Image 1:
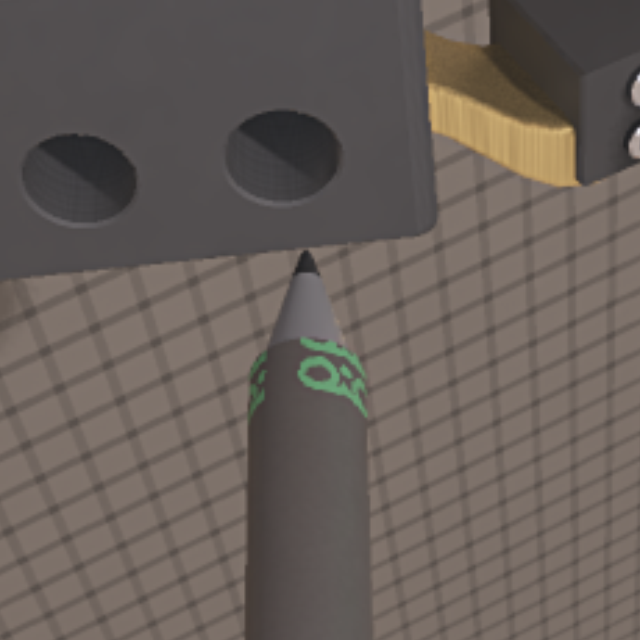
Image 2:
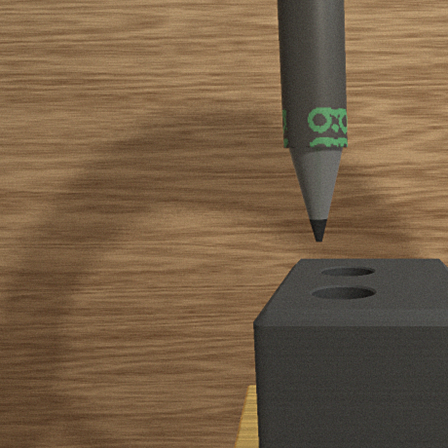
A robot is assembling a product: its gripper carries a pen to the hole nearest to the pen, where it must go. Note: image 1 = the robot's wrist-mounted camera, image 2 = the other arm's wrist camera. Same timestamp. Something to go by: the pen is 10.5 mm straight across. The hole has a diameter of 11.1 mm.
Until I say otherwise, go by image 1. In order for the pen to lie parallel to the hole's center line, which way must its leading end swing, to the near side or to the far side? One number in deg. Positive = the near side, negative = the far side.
-1

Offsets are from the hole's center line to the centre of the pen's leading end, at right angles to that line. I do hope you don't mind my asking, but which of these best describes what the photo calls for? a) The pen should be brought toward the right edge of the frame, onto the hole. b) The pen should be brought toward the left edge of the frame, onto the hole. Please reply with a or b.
b

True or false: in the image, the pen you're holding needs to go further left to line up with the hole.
True

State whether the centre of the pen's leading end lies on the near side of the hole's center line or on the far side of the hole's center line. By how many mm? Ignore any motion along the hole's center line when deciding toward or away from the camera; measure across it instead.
far side, 4 mm

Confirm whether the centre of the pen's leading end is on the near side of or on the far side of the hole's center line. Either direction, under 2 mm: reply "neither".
far side
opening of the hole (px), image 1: (282, 159)
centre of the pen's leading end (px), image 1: (306, 254)
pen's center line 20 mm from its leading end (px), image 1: (307, 415)
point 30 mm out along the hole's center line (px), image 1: (284, 392)
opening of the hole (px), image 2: (343, 291)
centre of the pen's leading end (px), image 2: (319, 241)
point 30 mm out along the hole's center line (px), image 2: (341, 115)
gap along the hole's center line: 9 mm
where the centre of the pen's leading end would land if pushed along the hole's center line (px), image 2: (320, 293)
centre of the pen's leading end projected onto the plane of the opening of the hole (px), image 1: (304, 189)
